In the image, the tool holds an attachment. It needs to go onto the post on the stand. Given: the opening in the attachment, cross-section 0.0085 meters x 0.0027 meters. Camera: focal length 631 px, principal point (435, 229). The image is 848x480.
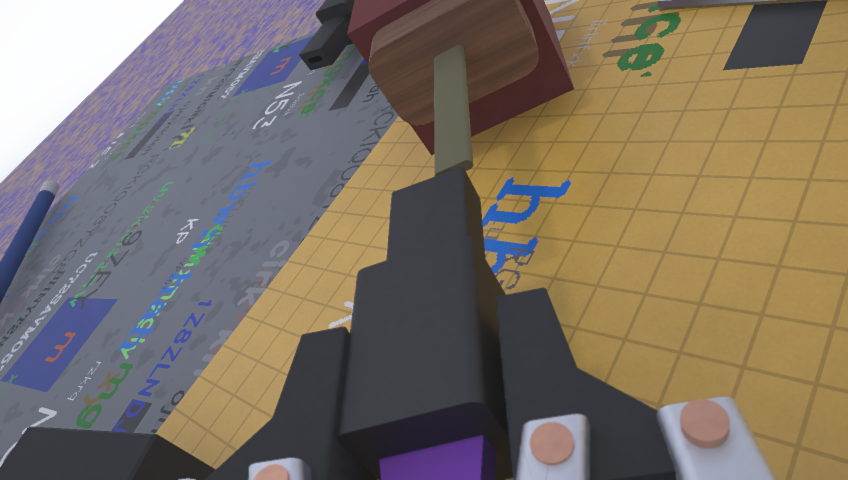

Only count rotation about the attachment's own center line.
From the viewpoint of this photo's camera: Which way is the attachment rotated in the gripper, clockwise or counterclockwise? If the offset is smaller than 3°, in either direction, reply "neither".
Counterclockwise
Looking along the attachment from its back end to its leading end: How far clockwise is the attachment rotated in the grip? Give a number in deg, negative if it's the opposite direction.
-8
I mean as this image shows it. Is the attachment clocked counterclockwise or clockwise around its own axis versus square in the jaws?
Counterclockwise
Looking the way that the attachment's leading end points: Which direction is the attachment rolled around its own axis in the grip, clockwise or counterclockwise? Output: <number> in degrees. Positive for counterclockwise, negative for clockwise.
8
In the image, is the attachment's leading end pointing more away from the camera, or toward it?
Away
